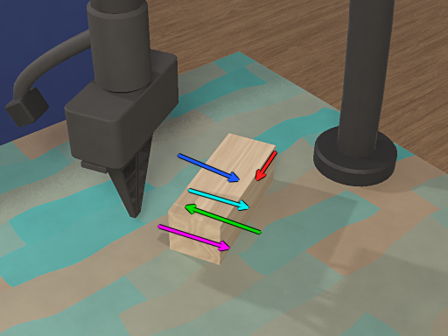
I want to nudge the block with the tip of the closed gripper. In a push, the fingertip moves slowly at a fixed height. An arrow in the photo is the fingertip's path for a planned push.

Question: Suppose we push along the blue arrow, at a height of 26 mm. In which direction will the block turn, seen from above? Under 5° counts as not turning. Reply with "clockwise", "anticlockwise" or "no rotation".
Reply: clockwise

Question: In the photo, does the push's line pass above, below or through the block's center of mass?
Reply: Above it

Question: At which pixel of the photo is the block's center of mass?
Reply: (224, 195)

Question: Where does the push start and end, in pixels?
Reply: From (179, 155) to (237, 179)
